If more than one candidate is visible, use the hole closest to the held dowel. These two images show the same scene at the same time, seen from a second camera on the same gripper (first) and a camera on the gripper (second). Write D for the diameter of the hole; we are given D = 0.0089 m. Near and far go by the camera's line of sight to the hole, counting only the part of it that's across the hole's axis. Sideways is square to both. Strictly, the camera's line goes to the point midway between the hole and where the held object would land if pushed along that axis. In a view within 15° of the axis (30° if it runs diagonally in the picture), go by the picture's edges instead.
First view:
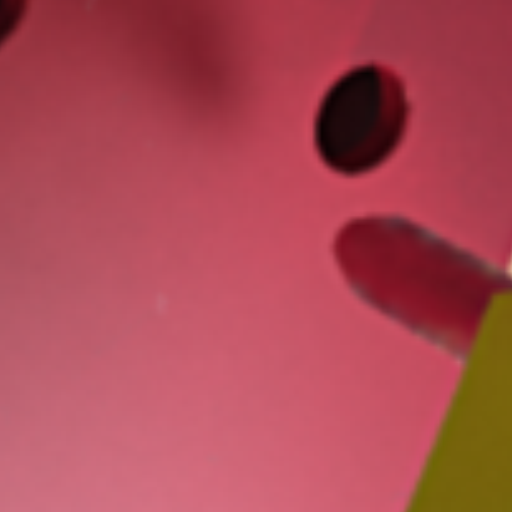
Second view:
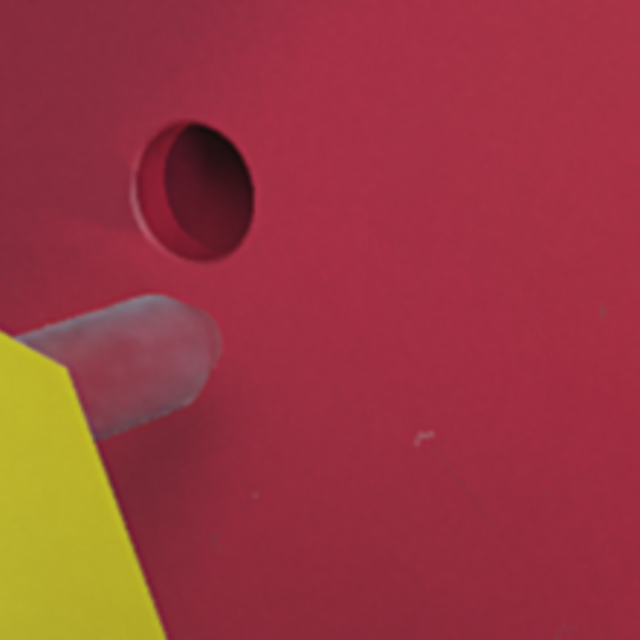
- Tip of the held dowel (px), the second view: [193, 340]
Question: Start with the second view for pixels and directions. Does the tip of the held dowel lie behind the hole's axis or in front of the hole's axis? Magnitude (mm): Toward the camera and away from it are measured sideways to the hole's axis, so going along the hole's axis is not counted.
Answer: In front, 4.1 mm
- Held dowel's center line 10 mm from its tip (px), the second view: [103, 372]
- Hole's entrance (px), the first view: [363, 119]
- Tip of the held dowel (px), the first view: [354, 242]
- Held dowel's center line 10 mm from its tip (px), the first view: [433, 287]
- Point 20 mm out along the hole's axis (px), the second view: [19, 242]
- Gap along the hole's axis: 11.7 mm
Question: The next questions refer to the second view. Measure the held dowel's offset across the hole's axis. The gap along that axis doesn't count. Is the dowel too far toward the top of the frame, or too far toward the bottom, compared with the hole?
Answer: Too far toward the bottom
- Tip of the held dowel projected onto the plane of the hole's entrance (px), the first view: [273, 193]
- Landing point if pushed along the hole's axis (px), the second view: [286, 304]
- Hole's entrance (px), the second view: [191, 192]
